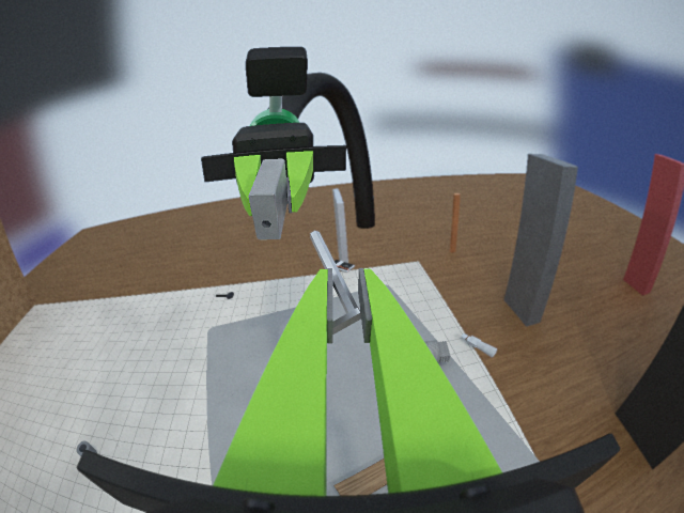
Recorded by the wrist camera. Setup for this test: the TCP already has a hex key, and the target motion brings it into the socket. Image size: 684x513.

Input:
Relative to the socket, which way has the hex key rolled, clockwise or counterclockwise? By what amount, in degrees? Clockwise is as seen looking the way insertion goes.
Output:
Hard to tell from this view: somewhere between 0 degrees and 35 degrees counterclockwise. A closer look or another angle would help.

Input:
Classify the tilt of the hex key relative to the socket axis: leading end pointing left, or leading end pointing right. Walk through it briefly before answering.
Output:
Leading end at (314, 234)
50 mm back along its center line: (354, 315)
If it were straight, that would be at (309, 321)
The difference has a component of 44.0 px right
At about 2.6 px/mm, that's 44.0 / 2.6 = 16.9 mm
Its tail end leans asin(16.9 / 50) = 20° that way, so its leading end points left
Final answer: Left

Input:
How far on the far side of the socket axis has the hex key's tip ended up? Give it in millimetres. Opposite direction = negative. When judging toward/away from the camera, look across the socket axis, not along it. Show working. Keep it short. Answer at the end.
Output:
Leading end at (314, 234), socket at (266, 224)
Gap along the axis ≈ 16.0 mm
Pushed straight in, it lands at (315, 214)
Its miss has a component of 17.6 px to the near side
Scale that way ≈ 1.47 px/mm
Offset = 17.6 / 1.47 = 12.0 mm
Final answer: -12.0
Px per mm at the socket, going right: 1.8
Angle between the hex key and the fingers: 26 degrees
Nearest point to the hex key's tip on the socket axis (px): (261, 243)
